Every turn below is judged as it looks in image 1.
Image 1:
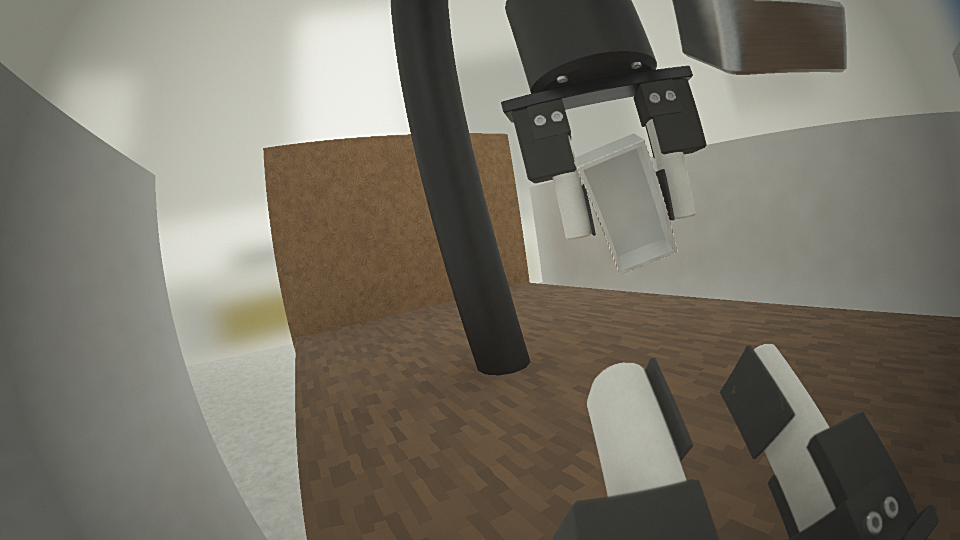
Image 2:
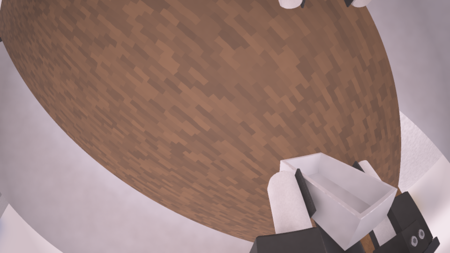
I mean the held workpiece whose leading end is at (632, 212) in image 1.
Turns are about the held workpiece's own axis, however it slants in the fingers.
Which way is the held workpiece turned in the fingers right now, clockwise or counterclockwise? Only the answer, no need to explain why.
Counterclockwise
